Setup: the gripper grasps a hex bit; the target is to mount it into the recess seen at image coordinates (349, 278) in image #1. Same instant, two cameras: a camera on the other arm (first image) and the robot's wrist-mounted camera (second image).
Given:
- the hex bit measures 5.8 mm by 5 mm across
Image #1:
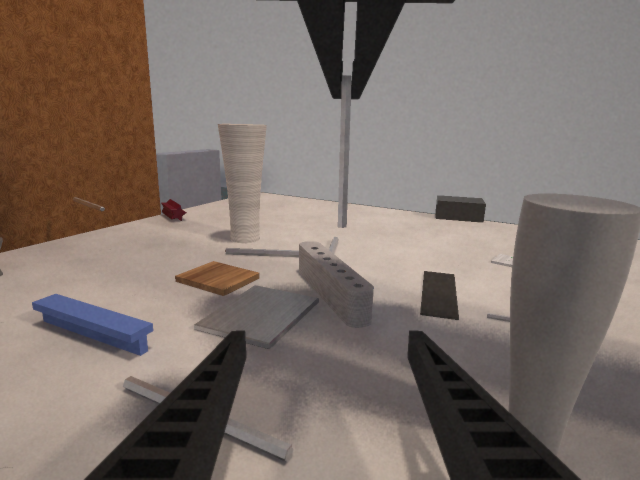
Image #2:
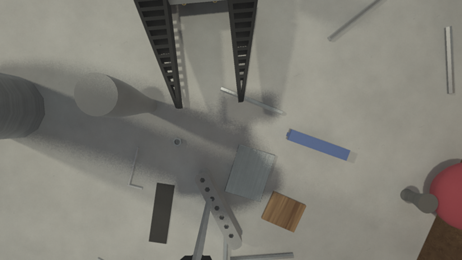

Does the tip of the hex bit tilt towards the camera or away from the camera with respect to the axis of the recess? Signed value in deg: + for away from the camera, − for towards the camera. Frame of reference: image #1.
-3
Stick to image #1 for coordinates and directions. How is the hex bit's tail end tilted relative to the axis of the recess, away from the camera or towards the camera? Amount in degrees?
3° away
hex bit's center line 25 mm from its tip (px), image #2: (206,214)
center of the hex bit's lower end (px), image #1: (342,227)
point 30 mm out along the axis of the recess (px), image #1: (352,229)
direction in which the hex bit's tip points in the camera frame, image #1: [-0.02, 0.97, 0.24]
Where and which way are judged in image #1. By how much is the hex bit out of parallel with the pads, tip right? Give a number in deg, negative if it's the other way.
+1
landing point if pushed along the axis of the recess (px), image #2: (212,188)
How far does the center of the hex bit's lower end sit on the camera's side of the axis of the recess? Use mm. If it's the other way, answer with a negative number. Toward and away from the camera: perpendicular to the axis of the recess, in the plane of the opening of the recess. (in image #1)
+1.0
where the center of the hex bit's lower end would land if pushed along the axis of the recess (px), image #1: (339,278)
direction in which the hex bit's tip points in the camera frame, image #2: [-0.03, -0.09, 1.00]
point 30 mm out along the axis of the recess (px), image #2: (203,201)
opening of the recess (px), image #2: (207,189)
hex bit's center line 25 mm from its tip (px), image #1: (343,182)
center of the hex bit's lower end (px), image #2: (209,200)
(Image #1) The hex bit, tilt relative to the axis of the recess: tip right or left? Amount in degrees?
1° right
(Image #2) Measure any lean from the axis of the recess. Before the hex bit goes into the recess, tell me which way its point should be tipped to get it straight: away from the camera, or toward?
Away
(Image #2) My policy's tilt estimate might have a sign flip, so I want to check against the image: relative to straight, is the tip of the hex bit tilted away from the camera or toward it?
The tip is tilted toward the camera.
